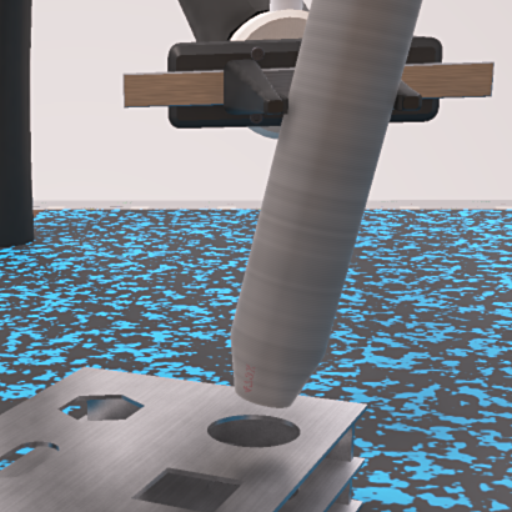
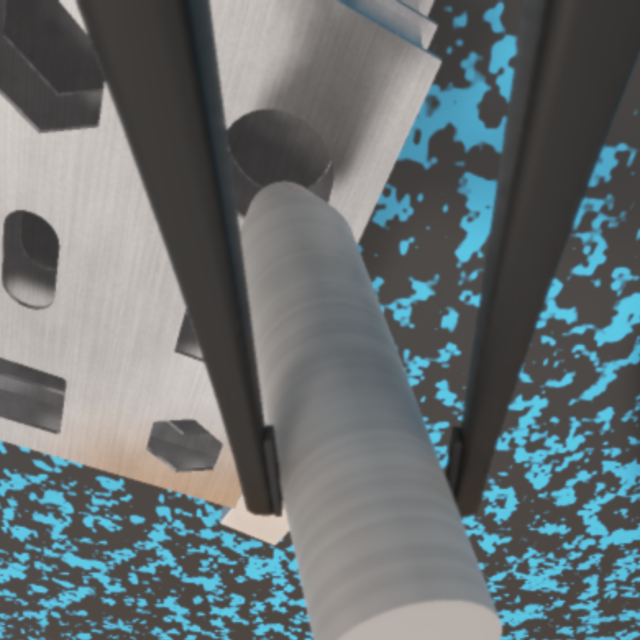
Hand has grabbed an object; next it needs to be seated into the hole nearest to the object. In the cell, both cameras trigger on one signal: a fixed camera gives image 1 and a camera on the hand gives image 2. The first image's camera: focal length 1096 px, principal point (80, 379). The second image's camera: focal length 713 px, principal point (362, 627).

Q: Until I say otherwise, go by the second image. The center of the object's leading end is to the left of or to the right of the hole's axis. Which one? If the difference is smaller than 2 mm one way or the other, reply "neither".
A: right

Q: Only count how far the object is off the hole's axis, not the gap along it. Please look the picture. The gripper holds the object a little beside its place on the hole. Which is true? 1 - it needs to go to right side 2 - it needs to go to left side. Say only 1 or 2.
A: 2

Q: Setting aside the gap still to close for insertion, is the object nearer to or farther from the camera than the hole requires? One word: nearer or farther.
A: farther

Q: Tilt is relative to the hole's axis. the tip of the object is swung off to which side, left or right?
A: left

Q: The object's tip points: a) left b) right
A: a

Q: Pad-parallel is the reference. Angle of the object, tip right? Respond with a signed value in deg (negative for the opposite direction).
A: -13
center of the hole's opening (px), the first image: (253, 430)
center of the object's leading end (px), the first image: (263, 396)
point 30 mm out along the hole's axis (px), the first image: (254, 340)
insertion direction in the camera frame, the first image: [0.04, 0.95, 0.31]
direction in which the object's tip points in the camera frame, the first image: [-0.19, 0.93, 0.32]
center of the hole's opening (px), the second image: (275, 175)
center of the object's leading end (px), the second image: (283, 220)
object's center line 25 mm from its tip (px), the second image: (300, 278)
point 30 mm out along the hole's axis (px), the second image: (266, 242)
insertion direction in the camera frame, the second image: [0.01, -0.85, 0.53]
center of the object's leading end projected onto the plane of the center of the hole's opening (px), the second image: (286, 192)
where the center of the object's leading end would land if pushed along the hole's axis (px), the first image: (262, 435)
